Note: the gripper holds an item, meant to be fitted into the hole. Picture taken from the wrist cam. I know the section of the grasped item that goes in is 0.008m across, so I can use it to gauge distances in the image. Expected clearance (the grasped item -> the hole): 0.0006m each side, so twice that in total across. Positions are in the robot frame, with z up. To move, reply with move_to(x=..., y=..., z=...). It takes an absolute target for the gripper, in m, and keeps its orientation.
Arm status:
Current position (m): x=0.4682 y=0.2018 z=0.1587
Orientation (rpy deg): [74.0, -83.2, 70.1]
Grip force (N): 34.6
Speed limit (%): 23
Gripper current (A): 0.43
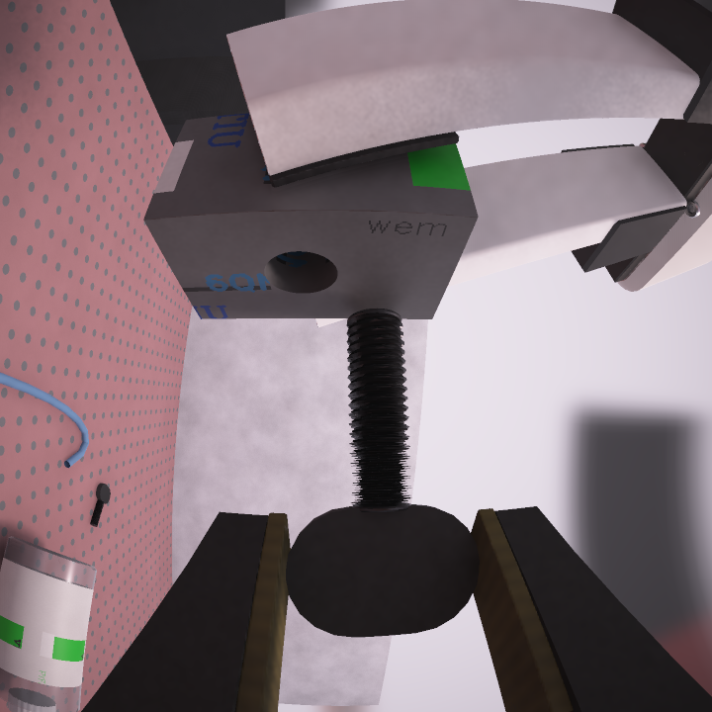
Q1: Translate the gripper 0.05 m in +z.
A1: move_to(x=0.4682, y=0.2018, z=0.2087)
